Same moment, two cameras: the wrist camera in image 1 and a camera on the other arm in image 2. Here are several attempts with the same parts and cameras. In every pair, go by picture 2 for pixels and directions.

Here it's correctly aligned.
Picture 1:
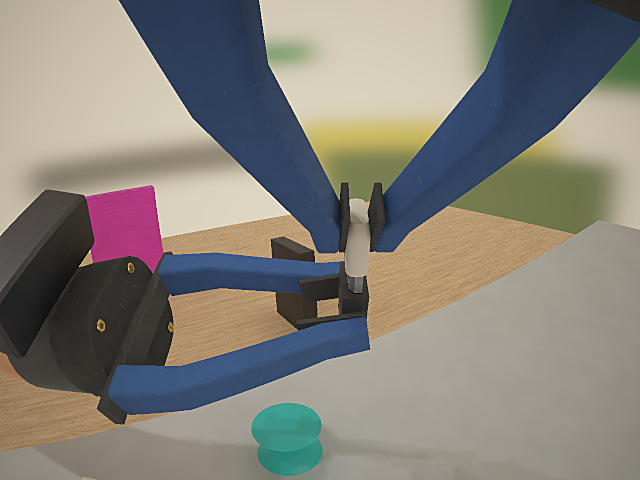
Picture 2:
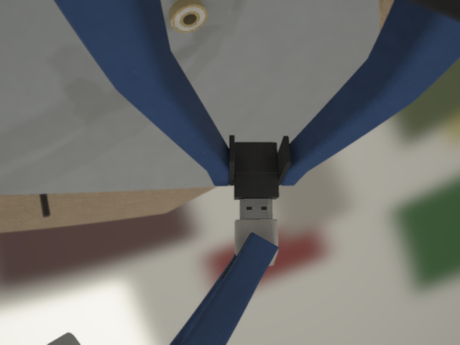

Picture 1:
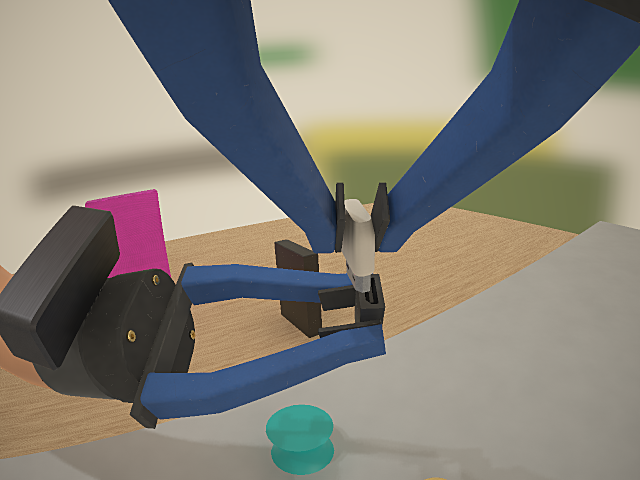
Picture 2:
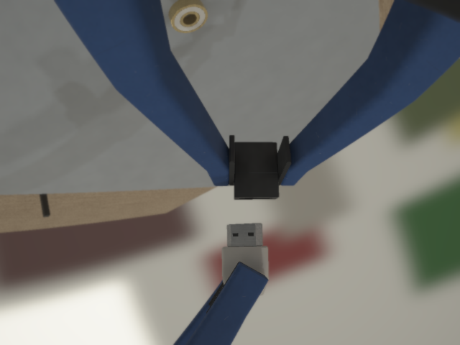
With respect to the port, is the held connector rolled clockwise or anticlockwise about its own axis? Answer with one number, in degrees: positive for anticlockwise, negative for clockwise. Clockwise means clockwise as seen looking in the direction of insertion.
15
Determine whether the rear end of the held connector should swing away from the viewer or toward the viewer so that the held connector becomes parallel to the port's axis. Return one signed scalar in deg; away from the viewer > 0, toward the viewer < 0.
2
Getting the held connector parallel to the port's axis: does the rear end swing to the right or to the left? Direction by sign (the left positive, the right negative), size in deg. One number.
1
